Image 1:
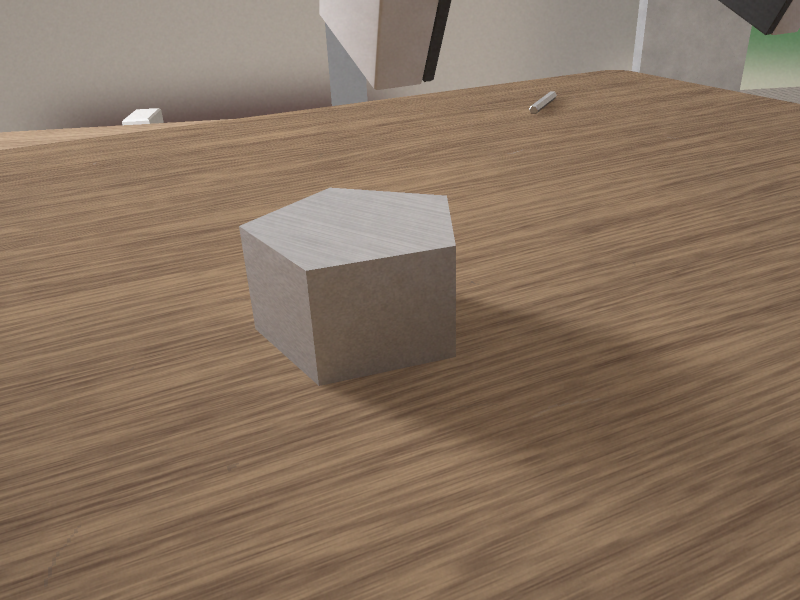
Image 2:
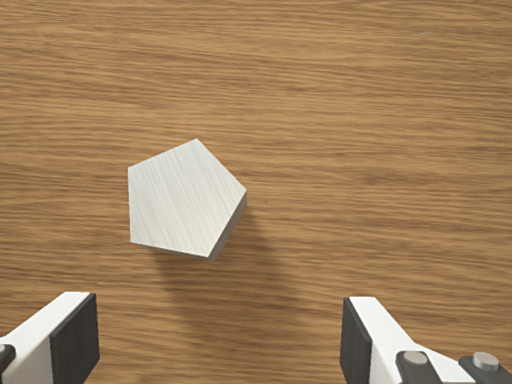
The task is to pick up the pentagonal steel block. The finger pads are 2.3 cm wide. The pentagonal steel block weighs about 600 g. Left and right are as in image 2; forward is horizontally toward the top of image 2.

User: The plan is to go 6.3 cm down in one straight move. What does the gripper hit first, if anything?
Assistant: Nothing
